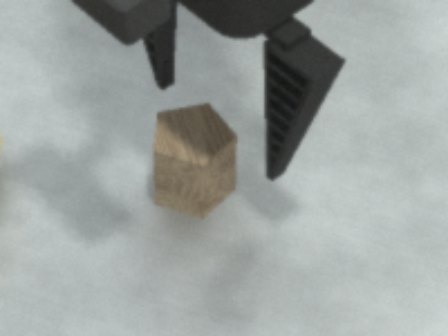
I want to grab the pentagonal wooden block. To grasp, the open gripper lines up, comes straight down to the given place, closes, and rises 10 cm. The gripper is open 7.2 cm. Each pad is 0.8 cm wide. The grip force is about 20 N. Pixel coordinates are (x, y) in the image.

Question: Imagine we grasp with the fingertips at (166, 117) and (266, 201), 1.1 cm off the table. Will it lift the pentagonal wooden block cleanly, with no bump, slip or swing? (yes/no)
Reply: yes
